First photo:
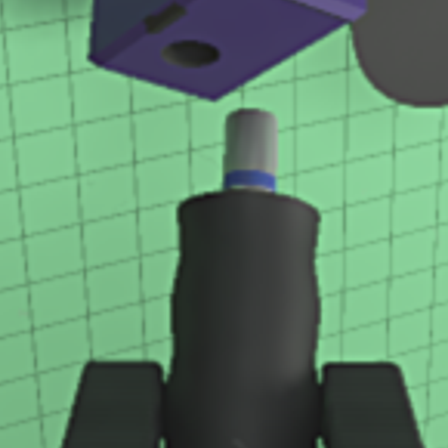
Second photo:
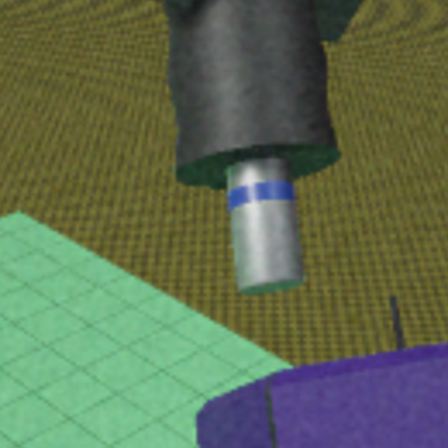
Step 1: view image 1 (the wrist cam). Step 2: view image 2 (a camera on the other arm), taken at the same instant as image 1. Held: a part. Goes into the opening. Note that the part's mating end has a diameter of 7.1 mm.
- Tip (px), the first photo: [251, 118]
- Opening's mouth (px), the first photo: [190, 54]
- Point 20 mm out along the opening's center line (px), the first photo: [186, 198]
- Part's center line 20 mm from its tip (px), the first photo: [246, 274]
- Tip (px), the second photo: [271, 287]
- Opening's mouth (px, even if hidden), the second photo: [337, 372]
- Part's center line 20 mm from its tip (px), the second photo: [251, 103]
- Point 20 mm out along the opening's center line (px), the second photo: [308, 185]
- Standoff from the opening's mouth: 9 mm
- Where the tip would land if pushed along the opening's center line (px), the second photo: [283, 379]
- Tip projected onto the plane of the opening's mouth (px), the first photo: [250, 56]
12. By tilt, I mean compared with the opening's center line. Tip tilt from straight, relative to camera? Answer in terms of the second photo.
2° toward the camera.
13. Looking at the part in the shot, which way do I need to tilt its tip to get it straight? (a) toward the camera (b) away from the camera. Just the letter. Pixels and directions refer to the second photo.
b
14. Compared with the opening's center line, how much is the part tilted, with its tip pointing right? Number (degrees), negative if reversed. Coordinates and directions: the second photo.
-2
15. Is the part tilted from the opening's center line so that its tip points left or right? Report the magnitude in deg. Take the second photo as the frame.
Left, 2°
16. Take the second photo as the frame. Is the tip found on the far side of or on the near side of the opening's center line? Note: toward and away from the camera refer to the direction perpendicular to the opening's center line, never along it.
Near side
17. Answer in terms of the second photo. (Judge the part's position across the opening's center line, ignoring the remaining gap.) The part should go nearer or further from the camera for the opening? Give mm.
Further, 6 mm.
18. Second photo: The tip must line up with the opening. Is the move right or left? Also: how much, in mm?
Right, 6 mm
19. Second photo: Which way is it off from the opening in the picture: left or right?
Left
